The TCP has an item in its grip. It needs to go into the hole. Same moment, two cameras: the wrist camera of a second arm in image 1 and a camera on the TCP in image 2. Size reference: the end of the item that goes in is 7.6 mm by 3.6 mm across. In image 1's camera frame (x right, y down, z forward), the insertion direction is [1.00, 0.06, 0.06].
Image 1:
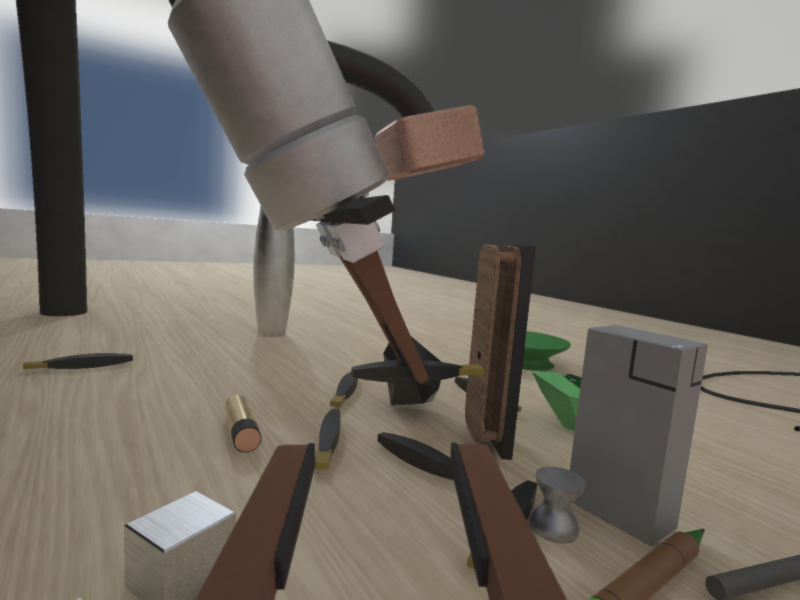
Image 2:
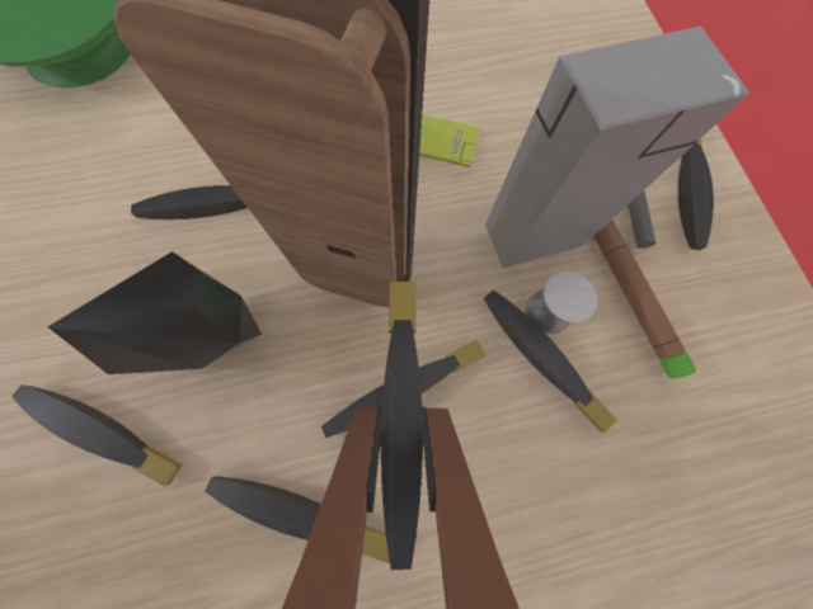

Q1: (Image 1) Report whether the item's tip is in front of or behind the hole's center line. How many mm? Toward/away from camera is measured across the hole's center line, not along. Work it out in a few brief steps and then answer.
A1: Image 1: tip at (480, 369), hole at (479, 355)
Image 2: tip at (402, 283), hole at (341, 252)
Let g be the gap along the axis, d the offset away from image 1's camera, and s the offset downward in image 1
s ≈ 7.6 mm
In image 1 it looks -1.1 mm out along the axis: 0.97 g + 0.23 d = -1.1
In image 2 it looks 19.4 mm across the axis (right is positive): -0.84 d + 0.54 s = 19.4
Solving: g = 3.2 mm, d = -18.2 mm
So: in front, 18.2 mm
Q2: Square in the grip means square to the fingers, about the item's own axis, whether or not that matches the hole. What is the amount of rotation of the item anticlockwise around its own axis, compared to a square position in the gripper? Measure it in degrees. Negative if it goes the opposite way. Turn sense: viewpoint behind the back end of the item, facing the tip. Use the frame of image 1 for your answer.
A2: 0
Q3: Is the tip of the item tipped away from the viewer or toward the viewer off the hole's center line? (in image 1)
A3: away
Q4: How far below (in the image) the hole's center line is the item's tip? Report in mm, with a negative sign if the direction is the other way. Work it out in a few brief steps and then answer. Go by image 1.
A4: Tip at (480, 369), hole at (479, 355)
Gap along the axis ≈ 3.2 mm
Pushed straight in, it lands at (486, 369)
Its miss has a component of 14.0 px toward the bottom of the picture
Scale that way ≈ 1.84 px/mm
Offset = 14.0 / 1.84 = 7.6 mm
So: 7.6
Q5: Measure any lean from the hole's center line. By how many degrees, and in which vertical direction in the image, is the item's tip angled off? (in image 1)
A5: 4° up
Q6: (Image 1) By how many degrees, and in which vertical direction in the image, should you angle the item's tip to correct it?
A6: 4° down
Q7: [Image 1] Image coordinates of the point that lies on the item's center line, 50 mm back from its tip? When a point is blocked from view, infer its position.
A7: (391, 371)
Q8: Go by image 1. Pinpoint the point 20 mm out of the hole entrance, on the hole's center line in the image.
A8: (444, 353)
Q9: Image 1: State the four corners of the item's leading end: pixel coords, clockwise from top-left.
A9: (477, 364), (484, 368), (483, 375), (476, 370)
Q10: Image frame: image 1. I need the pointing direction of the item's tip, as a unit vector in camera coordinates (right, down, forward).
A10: [0.94, 0.03, 0.35]
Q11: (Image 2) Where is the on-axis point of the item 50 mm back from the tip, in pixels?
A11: (401, 472)
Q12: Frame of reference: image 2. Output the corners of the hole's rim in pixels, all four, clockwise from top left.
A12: (327, 245), (353, 252), (355, 258), (330, 251)
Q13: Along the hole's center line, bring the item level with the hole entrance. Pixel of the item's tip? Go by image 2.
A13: (406, 273)
